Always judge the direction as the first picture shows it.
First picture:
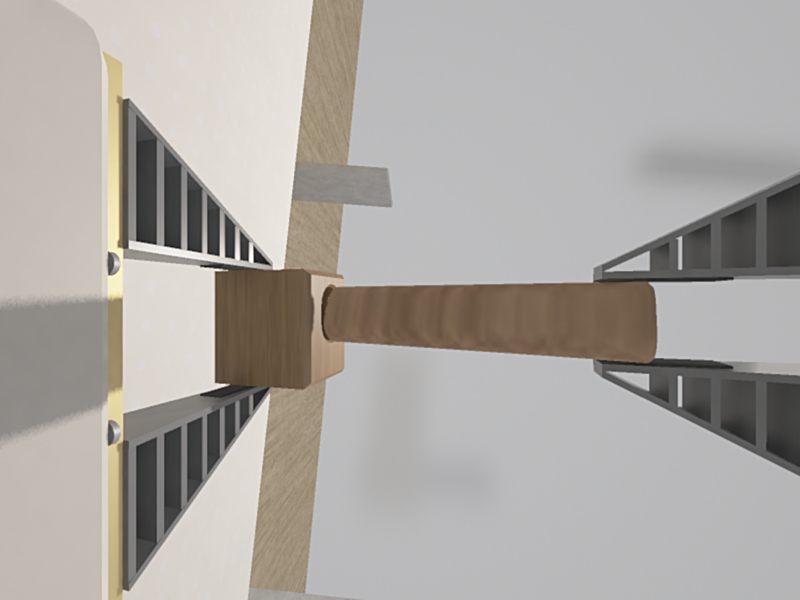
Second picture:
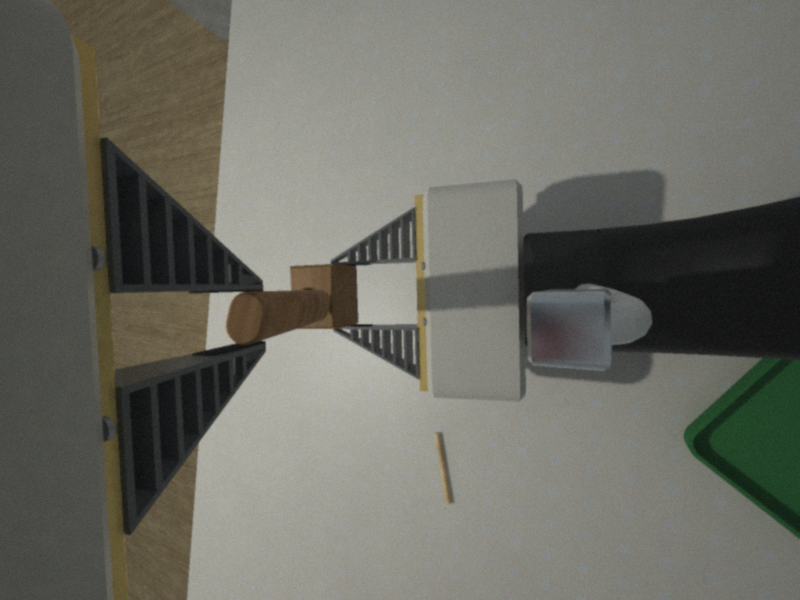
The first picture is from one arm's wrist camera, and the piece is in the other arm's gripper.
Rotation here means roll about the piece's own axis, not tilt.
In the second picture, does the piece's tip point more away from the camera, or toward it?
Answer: Away
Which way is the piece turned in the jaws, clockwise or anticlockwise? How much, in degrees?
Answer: Clockwise, 16 degrees
